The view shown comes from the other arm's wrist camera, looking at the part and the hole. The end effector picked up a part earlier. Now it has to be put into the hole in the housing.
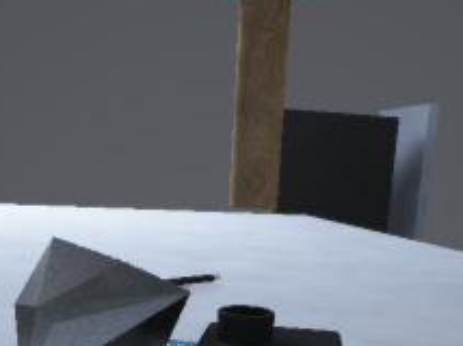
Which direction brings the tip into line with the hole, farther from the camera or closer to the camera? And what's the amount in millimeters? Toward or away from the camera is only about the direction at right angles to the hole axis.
Unclear from this view: probably between 13.0 mm closer and 7.0 mm farther. I'd look again from closer, or from another side.
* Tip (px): (252, 207)
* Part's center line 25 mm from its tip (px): (256, 146)
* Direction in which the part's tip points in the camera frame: [-0.05, 0.97, 0.25]
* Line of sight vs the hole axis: 78°
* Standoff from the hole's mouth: 44.8 mm
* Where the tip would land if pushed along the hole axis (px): (246, 310)
